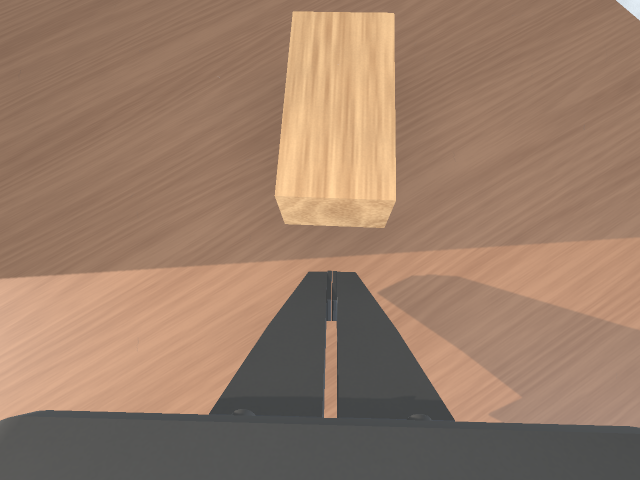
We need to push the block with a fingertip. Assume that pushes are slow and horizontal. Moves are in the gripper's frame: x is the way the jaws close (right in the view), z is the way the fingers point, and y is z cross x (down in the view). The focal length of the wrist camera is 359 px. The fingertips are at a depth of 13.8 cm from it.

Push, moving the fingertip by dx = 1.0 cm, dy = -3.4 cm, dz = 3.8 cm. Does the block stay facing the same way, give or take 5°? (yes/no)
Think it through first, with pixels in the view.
The push goes from [332, 280] to [356, 162].
In the view, it goes mostly up.
The center of mass is at [338, 120].
The push's line passes right of the center of mass.
Pushing up, right of the center of mass, turns it counterclockwise.
Answer: no

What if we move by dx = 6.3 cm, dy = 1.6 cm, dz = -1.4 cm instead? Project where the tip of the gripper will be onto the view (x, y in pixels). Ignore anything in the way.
[501, 340]

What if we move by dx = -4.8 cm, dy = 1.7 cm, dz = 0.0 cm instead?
[215, 310]

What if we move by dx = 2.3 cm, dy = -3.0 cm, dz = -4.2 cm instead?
[427, 288]

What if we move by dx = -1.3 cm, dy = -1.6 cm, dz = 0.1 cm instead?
[296, 244]
